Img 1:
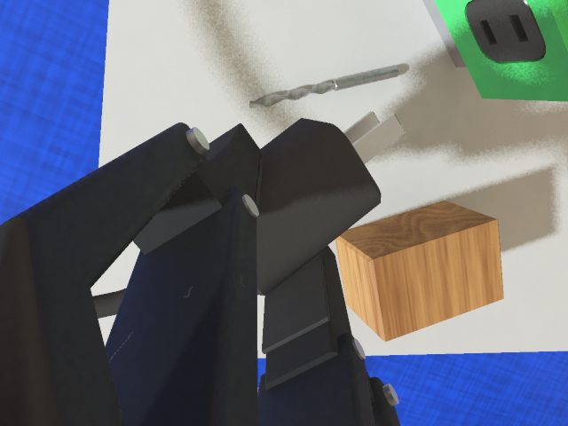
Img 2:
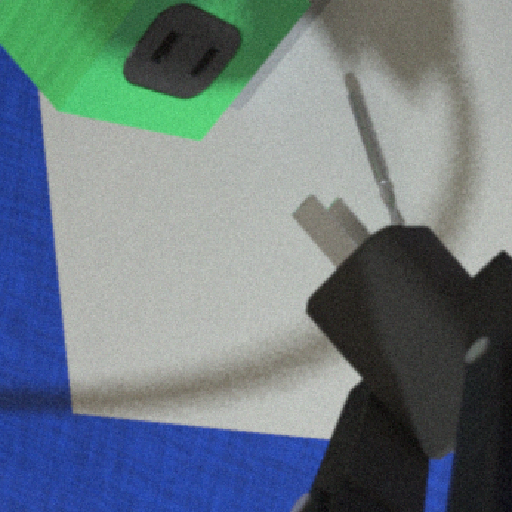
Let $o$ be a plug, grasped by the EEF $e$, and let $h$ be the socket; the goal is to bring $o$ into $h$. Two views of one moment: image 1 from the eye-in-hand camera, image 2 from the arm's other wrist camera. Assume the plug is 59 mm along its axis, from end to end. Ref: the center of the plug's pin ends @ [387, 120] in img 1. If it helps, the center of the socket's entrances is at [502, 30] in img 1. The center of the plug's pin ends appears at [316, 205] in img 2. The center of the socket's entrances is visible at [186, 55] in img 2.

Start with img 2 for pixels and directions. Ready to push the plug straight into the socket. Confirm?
Yes. It's lined up and straight, so push it straight in.
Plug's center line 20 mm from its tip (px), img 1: [333, 163]
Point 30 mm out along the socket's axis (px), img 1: [424, 91]
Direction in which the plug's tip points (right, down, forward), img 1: [0.78, -0.61, 0.09]
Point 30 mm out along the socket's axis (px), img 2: [274, 158]
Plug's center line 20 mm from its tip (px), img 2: [376, 274]
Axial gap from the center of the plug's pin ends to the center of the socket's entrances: 43.8 mm
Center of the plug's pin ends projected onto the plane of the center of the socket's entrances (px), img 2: [187, 54]
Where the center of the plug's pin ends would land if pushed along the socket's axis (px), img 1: [502, 31]
